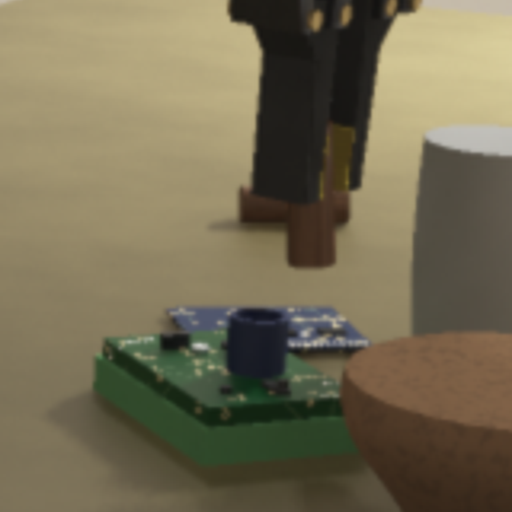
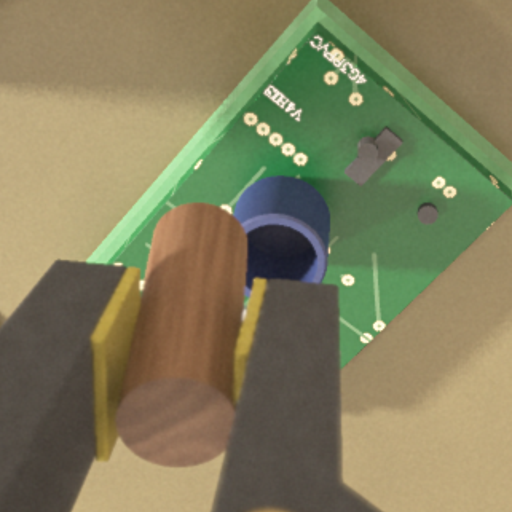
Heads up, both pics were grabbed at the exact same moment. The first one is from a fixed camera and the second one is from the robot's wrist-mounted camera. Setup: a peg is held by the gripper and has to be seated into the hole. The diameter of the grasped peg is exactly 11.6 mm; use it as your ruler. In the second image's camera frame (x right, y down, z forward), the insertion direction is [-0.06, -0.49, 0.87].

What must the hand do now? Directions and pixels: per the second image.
Tilt the peg's back end 5° to the left and 3° toward the viewer, pivoting on its tip. Shift the peg 10.1 mm to the right and 7.0 mm away from the viewer. Then push it straight in.
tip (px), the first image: (311, 262)
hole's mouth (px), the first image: (259, 314)
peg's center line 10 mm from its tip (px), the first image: (310, 222)
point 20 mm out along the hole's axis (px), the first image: (264, 233)
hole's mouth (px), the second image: (275, 261)
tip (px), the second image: (200, 243)
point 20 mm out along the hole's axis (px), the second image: (263, 337)
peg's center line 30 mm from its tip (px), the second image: (180, 396)
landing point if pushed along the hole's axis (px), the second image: (213, 201)
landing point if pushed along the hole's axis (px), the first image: (307, 313)
